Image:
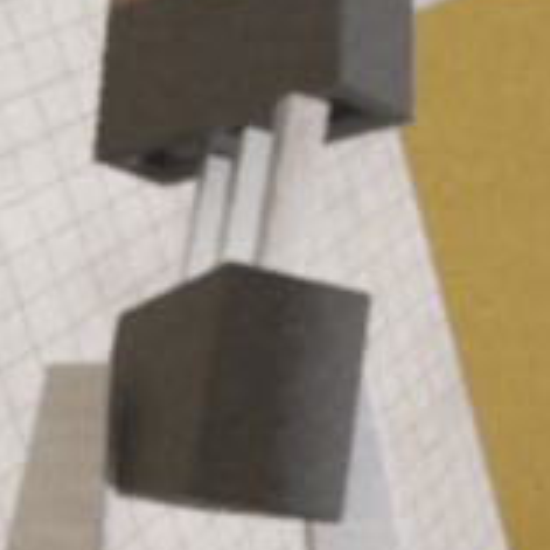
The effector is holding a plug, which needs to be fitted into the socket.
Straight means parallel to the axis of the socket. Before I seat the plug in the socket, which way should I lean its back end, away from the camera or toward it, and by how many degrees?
Toward the camera, by 3 degrees.

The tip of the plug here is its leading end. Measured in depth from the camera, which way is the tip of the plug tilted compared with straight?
Toward the camera

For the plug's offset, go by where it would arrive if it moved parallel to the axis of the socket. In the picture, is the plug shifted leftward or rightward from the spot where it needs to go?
It's shifted rightward.

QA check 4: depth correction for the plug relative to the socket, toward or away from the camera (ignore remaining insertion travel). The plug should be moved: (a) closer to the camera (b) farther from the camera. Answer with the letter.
b

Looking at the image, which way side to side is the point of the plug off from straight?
Right

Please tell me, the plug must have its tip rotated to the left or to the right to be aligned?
To the left.

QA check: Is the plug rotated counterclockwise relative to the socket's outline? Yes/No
Yes

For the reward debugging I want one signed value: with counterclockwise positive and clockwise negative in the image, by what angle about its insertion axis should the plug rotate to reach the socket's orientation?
-27°

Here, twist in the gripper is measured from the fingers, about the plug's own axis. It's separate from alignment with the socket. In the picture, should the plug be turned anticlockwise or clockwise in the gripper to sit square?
anticlockwise

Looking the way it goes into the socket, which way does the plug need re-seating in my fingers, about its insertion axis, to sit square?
Counterclockwise

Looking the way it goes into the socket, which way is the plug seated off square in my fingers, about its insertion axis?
Clockwise
